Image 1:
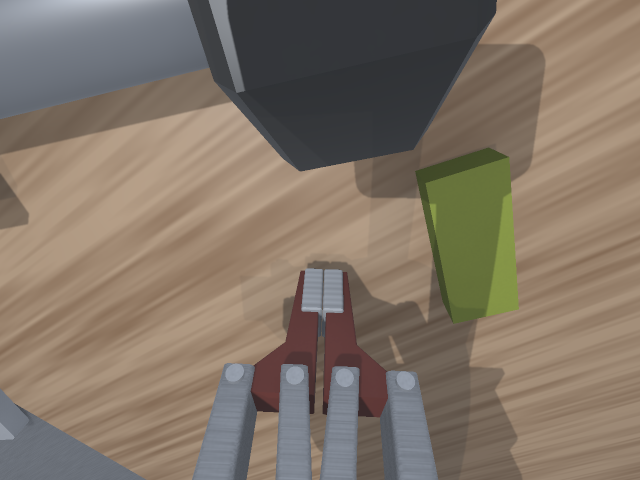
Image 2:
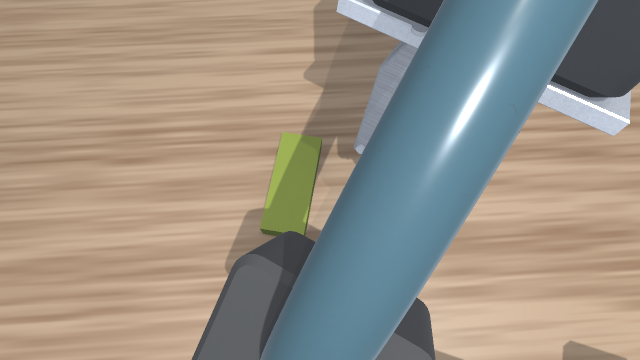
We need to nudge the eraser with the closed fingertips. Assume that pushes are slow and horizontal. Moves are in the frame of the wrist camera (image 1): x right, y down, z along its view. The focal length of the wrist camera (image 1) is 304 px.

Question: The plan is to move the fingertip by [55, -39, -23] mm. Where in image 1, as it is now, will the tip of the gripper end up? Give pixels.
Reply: [517, 159]

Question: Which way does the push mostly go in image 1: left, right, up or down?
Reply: right

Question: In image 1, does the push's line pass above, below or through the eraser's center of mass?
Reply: Above it

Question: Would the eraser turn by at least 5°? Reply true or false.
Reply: true

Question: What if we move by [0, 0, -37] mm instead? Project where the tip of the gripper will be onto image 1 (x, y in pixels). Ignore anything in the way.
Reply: [325, 305]

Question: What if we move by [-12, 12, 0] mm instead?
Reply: [289, 315]
